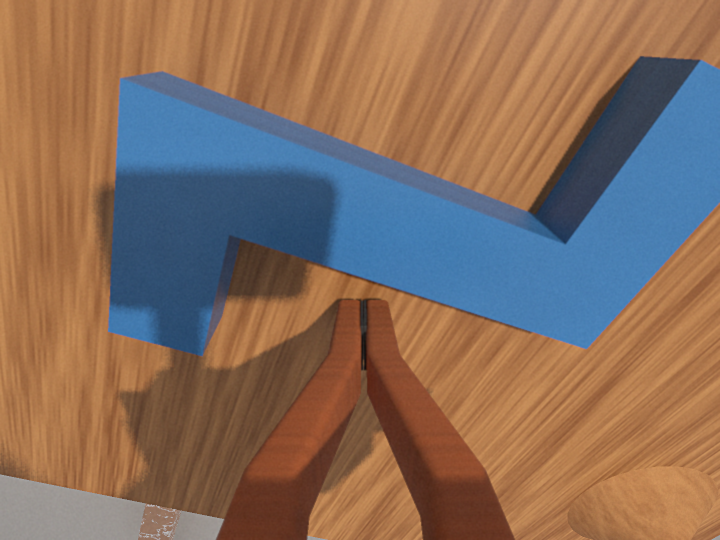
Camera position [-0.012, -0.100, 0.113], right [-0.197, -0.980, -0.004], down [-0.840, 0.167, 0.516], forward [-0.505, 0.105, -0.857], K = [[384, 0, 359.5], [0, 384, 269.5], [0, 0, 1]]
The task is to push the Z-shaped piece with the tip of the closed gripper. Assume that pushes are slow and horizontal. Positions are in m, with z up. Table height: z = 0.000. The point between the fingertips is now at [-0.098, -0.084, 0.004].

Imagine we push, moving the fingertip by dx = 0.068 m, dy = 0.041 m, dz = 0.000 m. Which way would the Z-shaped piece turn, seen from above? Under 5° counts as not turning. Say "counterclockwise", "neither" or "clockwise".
clockwise

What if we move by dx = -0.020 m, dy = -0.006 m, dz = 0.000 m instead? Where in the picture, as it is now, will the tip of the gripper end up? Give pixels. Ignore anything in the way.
[389, 360]

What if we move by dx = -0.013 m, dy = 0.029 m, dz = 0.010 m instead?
[292, 378]

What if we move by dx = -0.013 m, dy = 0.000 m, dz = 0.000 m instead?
[370, 348]

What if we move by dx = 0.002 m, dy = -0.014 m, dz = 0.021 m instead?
[406, 353]

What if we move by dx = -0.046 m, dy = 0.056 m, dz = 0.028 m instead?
[240, 488]

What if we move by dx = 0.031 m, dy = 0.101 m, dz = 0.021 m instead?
[13, 338]
